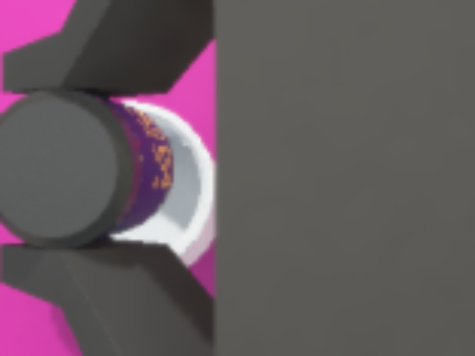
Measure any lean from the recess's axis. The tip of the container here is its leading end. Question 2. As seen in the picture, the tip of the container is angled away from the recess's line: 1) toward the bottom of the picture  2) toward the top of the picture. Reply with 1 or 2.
2
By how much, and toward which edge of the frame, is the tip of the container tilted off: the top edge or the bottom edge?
11° toward the top edge
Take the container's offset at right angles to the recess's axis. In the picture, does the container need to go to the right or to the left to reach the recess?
It needs to go to the left.
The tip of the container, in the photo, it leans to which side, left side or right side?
right
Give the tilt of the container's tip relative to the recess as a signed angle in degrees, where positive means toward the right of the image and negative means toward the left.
+2°
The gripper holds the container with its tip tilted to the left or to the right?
The tip is tilted to the right.
